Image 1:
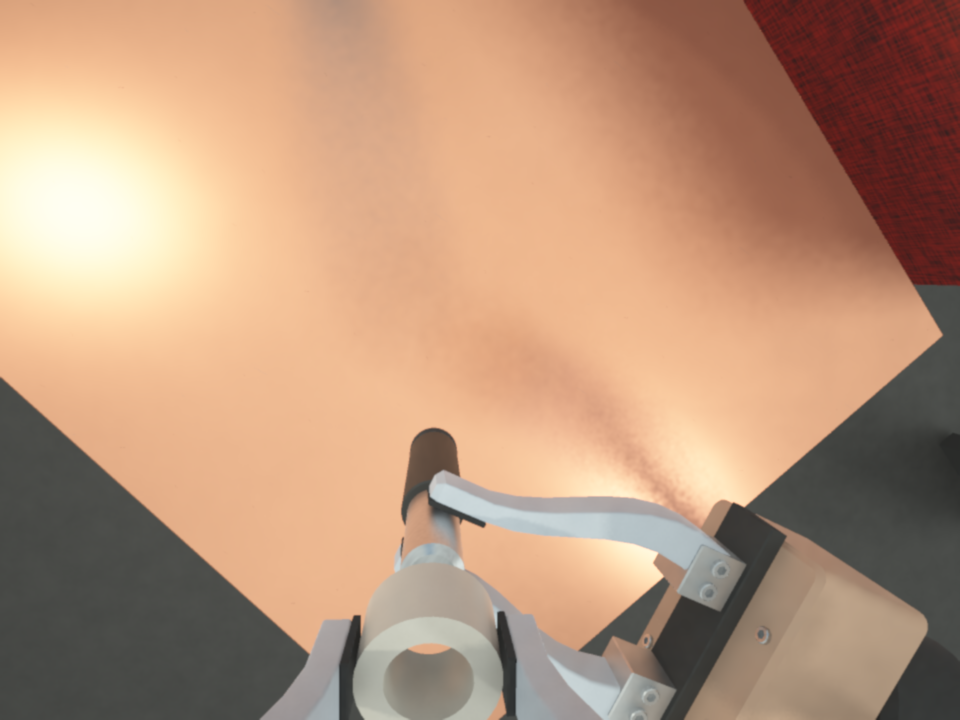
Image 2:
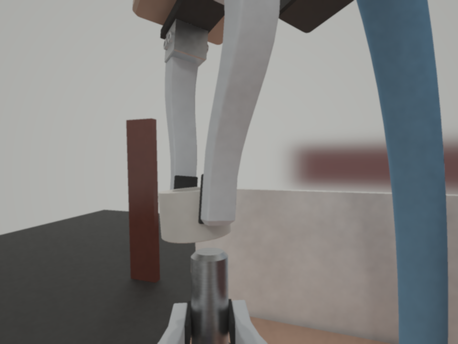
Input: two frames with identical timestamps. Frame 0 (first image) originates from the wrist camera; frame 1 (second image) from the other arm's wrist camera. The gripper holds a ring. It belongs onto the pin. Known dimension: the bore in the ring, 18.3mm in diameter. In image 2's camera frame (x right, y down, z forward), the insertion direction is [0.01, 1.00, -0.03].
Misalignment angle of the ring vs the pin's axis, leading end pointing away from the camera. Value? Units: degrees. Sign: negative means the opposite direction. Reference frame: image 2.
2

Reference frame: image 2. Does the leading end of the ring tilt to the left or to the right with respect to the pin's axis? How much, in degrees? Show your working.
Leading end at (197, 233)
10 mm back along its center line: (195, 210)
If it were straight, that would be at (197, 210)
The difference has a component of 1.8 px to the left
At about 2.32 px/mm, that's 1.8 / 2.32 = 0.8 mm
Its back end leans asin(0.8 / 10) = 5° that way, so its leading end points to the right
Answer: right, 5°

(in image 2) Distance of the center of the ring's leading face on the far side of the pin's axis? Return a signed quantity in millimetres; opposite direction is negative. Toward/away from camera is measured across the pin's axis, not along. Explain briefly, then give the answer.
Image 2: leading end at (197, 233), pin at (209, 251)
Image 1: leading end at (430, 619), pin at (432, 578)
Let g be the gap along the axis, d the offset away from image 2's camera, and s the offset to the right in image 2
s ≈ -5.4 mm
In image 2 it looks 7.6 mm out along the axis: 0.97 g + 0.26 d + 0.01 s = 7.6
In image 1 it looks -0.4 mm across the axis (right is positive): -0.91 d + 0.41 s = -0.4
Solving: g = 8.4 mm, d = -2.0 mm
Answer: -2.0

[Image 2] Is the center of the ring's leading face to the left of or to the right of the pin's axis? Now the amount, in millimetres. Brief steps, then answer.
Leading end at (197, 233), pin at (209, 251)
Gap along the axis ≈ 8.5 mm
Pushed straight on, it lands at (197, 252)
Its miss has a component of 12.4 px to the left
Scale that way ≈ 2.3 px/mm
Offset = 12.4 / 2.3 = 5.4 mm
Answer: left, 5.4 mm
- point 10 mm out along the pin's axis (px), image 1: (431, 600)
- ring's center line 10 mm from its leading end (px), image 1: (429, 650)
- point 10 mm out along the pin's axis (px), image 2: (209, 228)
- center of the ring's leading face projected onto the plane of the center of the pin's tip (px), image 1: (430, 600)
